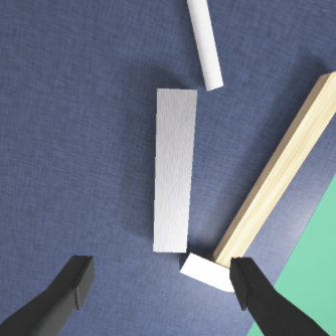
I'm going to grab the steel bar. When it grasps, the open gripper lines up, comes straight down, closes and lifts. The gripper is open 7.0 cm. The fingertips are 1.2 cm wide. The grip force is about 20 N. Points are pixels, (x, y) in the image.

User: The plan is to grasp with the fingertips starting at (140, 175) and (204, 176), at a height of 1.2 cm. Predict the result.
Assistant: It's held firmly, and lifts cleanly.
